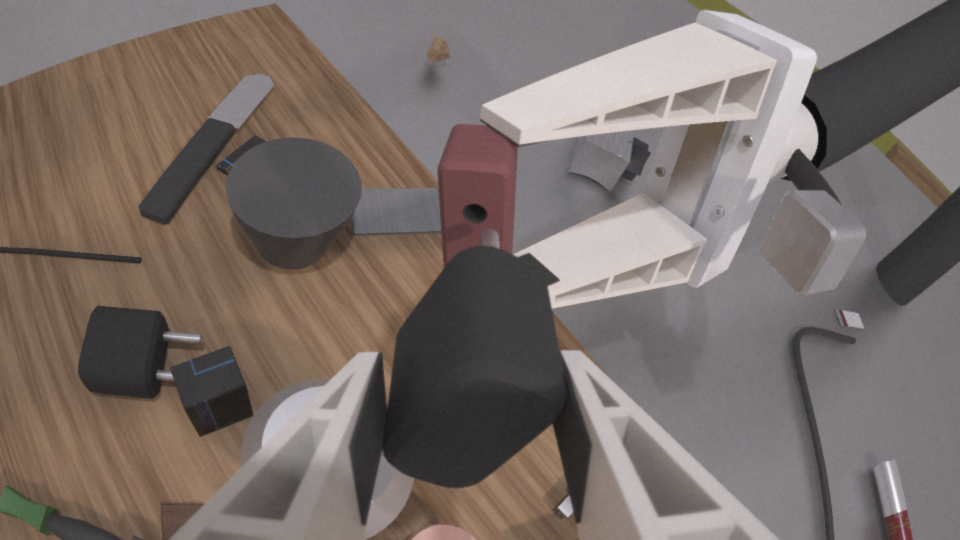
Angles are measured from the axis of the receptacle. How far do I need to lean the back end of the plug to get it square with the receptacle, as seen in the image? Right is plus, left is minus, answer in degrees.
-8°
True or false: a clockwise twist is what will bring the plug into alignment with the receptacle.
False
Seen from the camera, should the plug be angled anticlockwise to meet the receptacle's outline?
Yes
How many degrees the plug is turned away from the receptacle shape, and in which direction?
32° clockwise
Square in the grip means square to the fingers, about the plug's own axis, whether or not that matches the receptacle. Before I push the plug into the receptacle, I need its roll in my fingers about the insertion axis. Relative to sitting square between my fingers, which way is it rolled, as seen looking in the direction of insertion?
Clockwise
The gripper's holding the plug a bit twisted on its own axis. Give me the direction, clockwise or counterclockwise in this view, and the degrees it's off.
Clockwise, 32°
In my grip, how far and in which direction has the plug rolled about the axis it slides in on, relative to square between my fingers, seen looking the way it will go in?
32° clockwise
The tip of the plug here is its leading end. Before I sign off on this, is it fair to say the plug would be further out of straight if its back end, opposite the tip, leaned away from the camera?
No
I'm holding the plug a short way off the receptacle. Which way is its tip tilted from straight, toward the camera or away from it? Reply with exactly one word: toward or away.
away
